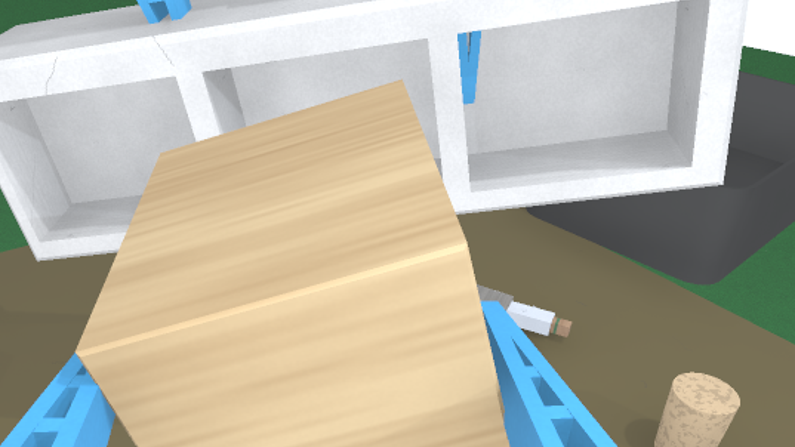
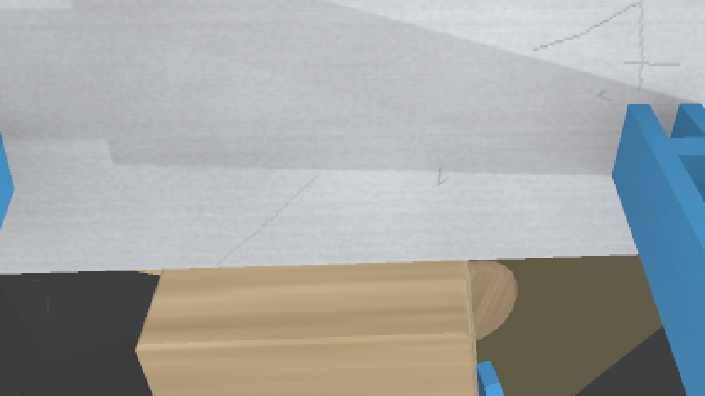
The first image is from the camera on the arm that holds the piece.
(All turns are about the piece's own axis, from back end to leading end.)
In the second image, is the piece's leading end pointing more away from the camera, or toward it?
Toward
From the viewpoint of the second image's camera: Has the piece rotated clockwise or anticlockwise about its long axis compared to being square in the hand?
Clockwise
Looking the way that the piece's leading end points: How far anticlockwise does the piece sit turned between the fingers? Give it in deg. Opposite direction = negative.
17
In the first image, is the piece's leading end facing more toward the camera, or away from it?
Away
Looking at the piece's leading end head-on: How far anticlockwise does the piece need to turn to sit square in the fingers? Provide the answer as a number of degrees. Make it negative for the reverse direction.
17
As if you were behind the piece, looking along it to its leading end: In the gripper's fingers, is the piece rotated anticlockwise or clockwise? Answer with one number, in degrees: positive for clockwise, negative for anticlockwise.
-17
